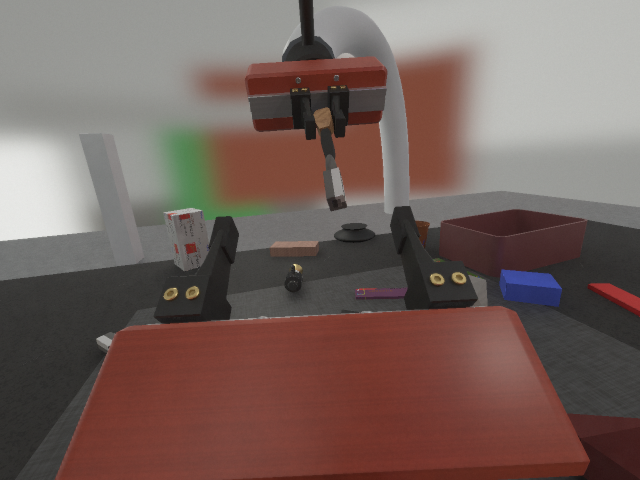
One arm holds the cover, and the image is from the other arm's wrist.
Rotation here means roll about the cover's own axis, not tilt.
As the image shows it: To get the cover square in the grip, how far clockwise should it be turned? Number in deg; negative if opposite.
14

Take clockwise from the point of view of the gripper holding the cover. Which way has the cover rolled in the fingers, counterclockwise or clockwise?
Clockwise

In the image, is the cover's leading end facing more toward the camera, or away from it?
Toward
